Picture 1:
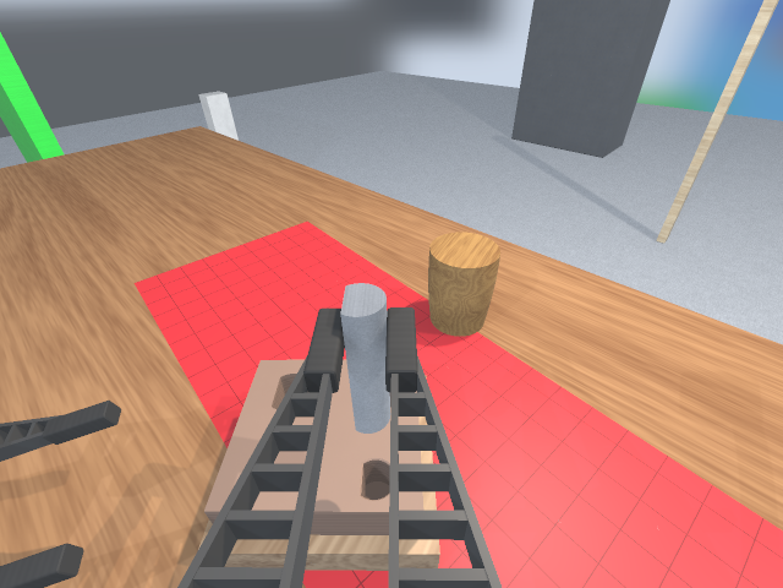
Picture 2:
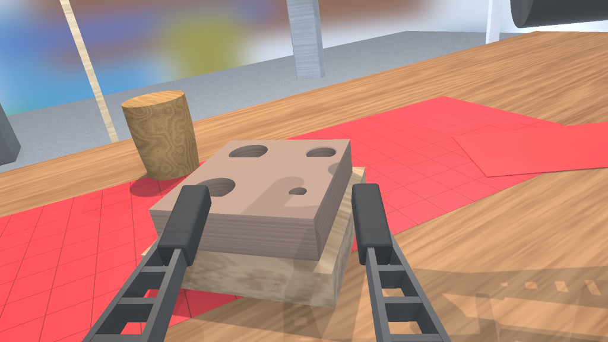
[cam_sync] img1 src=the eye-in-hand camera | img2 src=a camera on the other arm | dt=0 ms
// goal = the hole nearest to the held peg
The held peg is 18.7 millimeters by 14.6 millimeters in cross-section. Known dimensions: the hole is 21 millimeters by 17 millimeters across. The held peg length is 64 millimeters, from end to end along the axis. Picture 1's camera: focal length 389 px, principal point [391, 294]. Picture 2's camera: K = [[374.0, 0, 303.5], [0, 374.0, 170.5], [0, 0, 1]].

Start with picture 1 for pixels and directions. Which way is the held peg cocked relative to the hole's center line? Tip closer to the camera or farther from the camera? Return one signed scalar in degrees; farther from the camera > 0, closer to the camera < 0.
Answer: 0
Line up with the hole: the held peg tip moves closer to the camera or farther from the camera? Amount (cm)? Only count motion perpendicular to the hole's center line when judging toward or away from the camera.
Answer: Closer, 0.10 cm
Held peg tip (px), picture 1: [369, 414]
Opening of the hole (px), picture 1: [374, 478]
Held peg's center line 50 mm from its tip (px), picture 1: [361, 329]
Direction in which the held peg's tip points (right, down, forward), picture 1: [0.02, 0.80, 0.60]
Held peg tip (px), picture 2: [311, 77]
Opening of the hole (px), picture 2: [321, 152]
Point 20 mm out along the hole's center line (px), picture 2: [318, 125]
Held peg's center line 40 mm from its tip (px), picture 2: [303, 9]
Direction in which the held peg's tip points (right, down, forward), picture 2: [0.13, 0.89, 0.43]
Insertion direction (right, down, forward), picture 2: [0.12, 0.90, 0.43]
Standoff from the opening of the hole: 5.27 cm
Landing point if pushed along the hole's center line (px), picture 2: [319, 152]
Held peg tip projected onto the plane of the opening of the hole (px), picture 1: [374, 476]
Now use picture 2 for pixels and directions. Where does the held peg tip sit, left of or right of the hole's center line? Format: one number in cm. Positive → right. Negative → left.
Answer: -0.10
